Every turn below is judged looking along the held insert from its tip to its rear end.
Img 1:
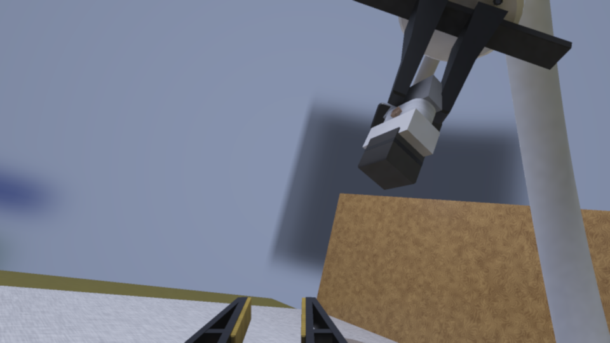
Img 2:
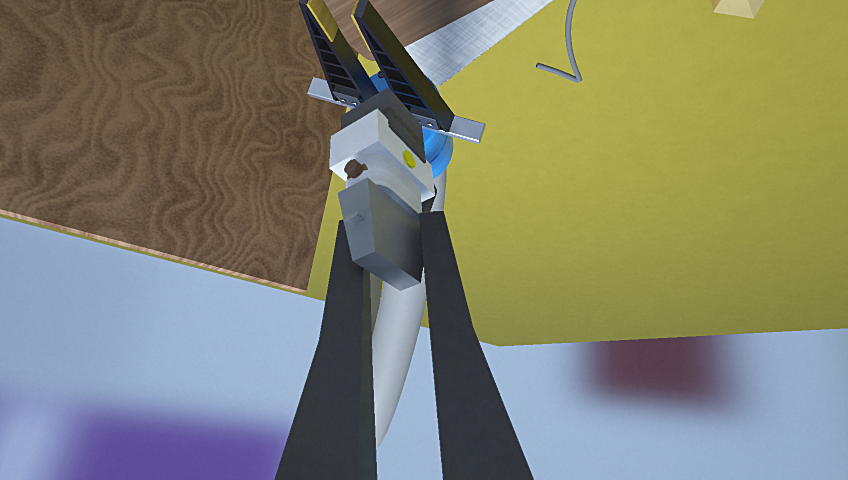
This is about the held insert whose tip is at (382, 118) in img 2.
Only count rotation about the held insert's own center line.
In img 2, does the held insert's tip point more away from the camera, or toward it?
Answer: away
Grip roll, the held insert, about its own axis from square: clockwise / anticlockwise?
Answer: clockwise
